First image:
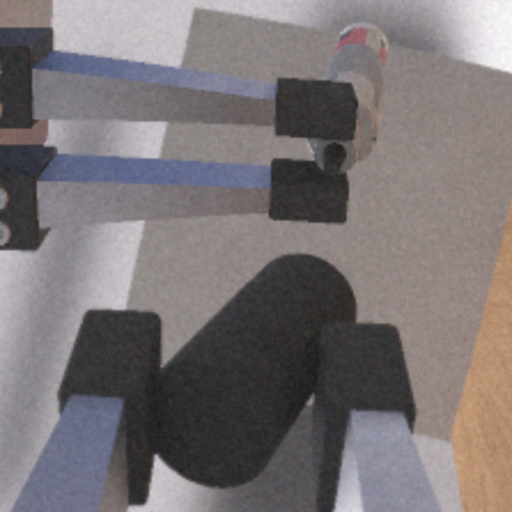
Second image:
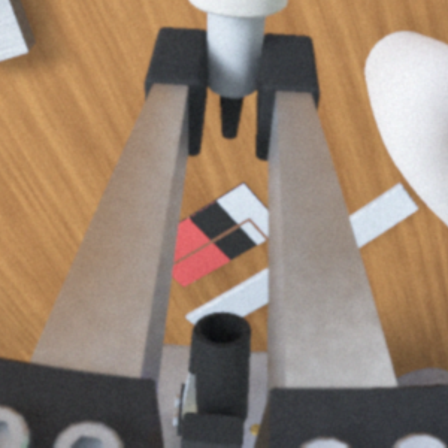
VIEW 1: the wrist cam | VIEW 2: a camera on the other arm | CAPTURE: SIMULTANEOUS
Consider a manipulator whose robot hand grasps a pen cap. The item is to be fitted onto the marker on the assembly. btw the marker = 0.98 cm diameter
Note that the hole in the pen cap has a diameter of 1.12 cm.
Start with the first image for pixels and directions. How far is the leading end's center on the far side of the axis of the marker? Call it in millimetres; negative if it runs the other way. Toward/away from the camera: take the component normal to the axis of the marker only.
-1.6
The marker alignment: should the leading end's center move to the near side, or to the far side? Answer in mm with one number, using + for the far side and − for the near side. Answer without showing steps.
1.6
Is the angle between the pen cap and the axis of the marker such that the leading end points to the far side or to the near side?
Far side
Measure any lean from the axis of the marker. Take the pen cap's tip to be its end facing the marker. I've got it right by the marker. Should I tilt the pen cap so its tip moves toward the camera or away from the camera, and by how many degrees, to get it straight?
Tip toward the camera, 2°
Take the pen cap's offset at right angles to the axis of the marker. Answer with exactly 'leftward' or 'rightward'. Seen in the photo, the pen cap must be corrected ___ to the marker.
leftward
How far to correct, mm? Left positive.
1.1 mm
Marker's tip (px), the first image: (330, 170)
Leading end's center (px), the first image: (304, 304)
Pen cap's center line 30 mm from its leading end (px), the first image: (218, 411)
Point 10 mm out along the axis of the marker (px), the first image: (326, 187)
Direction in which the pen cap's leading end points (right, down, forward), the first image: [0.38, -0.43, 0.82]
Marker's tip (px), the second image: (229, 134)
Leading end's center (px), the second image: (222, 329)
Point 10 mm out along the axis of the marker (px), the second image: (226, 177)
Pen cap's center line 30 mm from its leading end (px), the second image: (222, 405)
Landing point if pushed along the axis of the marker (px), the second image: (237, 131)
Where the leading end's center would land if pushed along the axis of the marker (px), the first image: (338, 164)
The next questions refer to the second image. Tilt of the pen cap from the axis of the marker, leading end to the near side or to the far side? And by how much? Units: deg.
Far side, 11°
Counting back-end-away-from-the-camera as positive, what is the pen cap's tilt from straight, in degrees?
-11 degrees
